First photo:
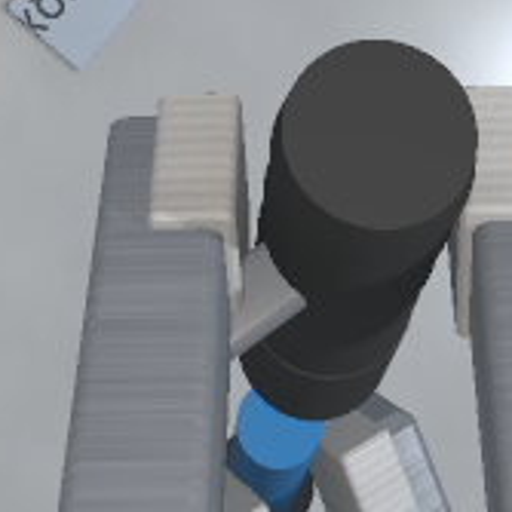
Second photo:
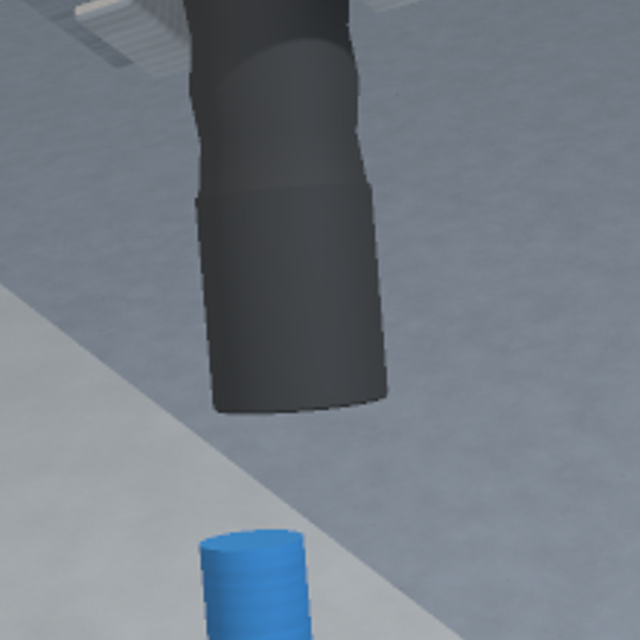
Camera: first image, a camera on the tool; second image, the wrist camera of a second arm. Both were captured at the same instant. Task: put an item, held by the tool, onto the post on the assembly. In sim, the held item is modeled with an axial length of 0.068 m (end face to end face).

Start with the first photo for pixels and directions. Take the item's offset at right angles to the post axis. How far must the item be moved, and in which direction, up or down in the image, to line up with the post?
6.5 mm down
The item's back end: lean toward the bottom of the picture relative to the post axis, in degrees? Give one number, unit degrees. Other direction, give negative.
0
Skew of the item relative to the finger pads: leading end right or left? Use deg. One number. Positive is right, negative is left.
-6
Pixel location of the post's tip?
[279, 422]
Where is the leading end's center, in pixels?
[313, 340]
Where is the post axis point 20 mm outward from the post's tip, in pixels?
[290, 385]
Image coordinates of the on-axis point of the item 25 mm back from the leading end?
[332, 280]
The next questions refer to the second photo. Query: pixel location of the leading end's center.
[300, 403]
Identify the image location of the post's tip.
[251, 539]
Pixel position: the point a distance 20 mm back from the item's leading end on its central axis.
[283, 203]
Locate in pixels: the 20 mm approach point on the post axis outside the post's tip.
[233, 336]
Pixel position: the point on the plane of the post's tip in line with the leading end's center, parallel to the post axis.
[311, 527]
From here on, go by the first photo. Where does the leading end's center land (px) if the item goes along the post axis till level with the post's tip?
[305, 365]
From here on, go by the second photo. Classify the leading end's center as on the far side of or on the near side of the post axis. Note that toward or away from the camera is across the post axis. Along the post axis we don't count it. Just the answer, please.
far side
